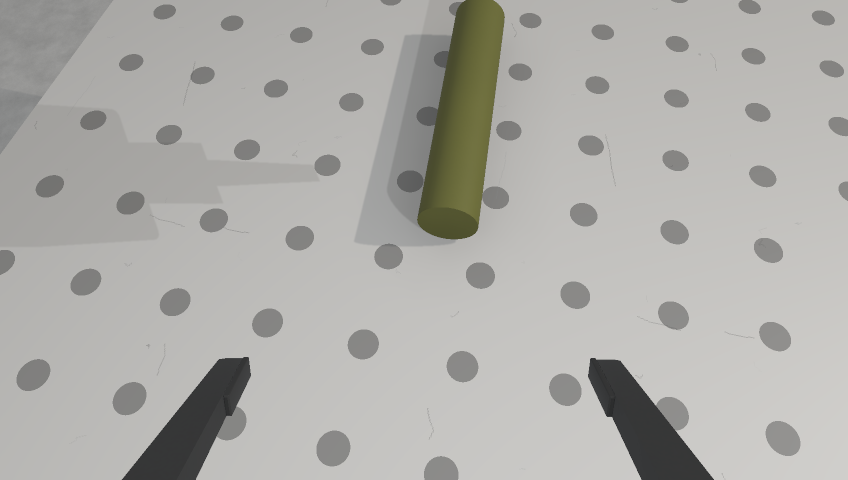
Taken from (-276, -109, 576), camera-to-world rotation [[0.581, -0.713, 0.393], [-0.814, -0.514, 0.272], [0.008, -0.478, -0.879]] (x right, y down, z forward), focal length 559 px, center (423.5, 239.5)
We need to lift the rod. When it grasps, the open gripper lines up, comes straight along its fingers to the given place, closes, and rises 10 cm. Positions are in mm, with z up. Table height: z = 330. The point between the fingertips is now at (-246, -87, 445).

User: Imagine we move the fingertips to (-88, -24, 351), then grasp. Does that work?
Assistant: Yes
